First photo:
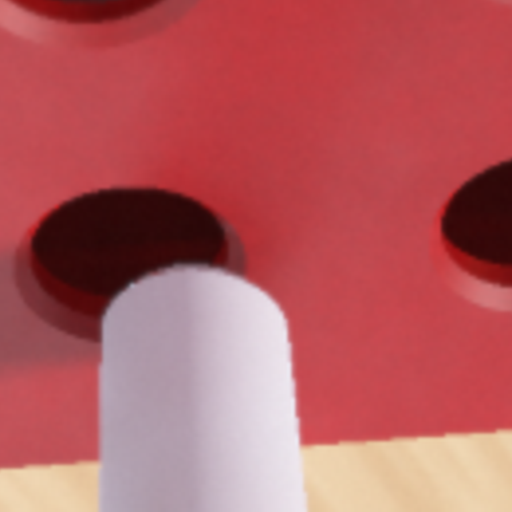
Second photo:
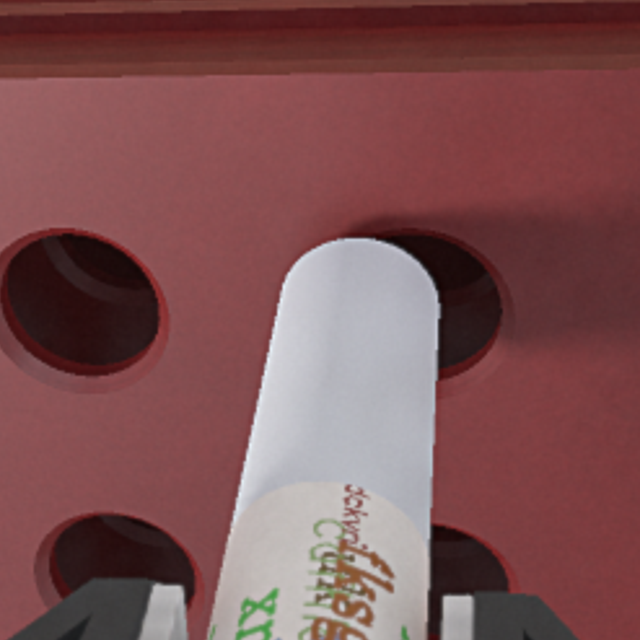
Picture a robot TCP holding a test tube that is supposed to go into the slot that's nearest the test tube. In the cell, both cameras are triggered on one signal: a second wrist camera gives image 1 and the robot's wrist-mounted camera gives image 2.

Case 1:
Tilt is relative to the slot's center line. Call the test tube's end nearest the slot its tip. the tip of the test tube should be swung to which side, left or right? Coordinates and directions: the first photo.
left
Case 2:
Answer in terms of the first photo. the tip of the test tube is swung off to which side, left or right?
right
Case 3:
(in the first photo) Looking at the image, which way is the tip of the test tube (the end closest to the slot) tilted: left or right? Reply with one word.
right
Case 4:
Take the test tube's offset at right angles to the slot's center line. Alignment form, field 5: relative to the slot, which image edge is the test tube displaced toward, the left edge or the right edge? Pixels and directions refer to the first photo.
Right edge
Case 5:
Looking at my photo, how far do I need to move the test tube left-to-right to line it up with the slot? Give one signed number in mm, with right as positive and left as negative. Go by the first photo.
-4.5 mm
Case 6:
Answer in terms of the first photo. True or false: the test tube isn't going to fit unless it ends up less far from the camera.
True
